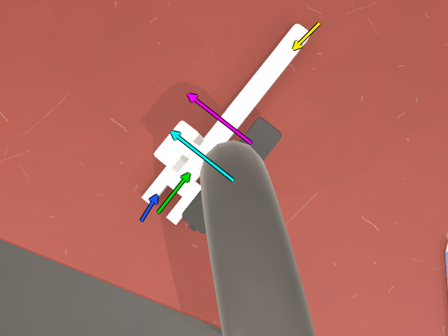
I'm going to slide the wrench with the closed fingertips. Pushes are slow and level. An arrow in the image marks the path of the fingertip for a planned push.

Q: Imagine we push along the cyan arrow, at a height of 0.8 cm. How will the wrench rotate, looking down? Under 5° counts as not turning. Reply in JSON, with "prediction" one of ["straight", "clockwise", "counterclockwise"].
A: {"prediction": "clockwise"}
